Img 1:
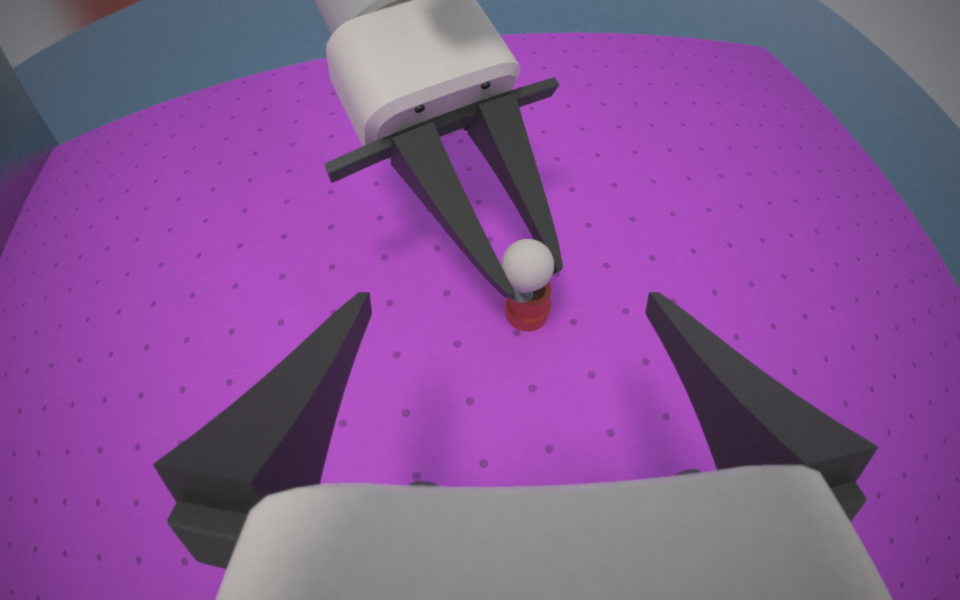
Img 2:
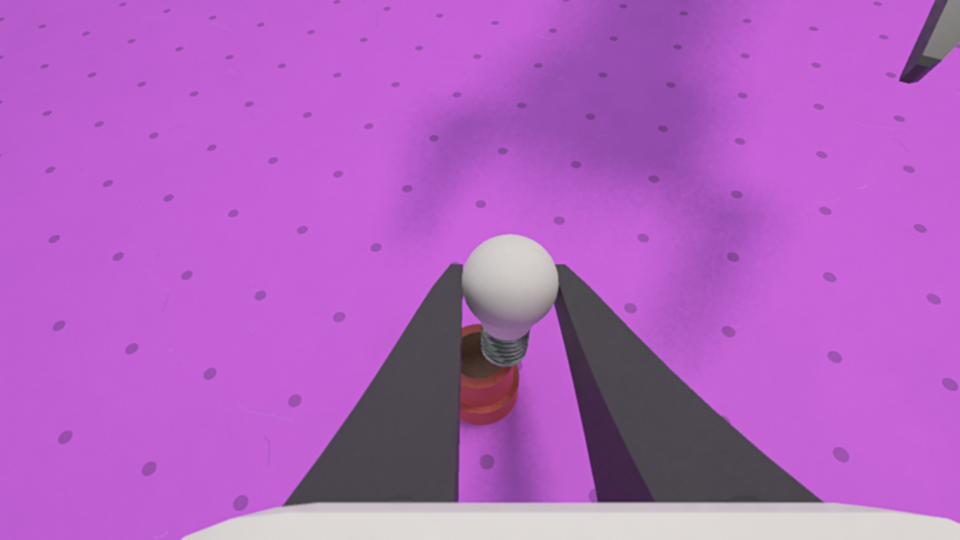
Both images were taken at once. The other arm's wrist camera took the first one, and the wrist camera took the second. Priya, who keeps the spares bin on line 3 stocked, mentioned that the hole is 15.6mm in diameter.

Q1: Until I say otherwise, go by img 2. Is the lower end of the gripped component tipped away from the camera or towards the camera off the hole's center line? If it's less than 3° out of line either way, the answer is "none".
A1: towards
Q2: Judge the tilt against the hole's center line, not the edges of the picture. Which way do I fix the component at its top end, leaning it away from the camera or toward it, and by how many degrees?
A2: Toward the camera, 7°
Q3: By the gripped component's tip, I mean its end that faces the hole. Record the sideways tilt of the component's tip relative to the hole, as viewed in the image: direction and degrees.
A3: Left, 3°
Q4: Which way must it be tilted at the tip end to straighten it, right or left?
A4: right
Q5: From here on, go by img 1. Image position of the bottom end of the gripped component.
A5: (520, 291)
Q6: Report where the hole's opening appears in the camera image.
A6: (531, 288)
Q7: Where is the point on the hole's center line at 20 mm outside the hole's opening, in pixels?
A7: (536, 266)
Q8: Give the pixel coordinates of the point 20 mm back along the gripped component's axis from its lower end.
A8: (525, 274)
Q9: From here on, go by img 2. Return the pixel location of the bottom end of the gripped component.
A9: (504, 347)
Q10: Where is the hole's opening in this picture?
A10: (478, 354)
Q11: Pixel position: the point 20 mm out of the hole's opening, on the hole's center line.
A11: (475, 322)
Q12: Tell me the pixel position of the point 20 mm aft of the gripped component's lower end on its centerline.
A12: (507, 305)
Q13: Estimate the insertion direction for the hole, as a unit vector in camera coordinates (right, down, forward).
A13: [0.05, 0.57, 0.82]
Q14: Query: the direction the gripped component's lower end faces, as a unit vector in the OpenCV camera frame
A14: [0.00, 0.67, 0.74]
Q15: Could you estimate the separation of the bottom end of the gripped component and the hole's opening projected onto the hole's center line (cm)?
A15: 0.3
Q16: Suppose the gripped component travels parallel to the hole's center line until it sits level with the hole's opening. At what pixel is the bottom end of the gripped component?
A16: (504, 352)
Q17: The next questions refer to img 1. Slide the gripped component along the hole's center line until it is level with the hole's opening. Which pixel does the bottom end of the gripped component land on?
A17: (520, 295)
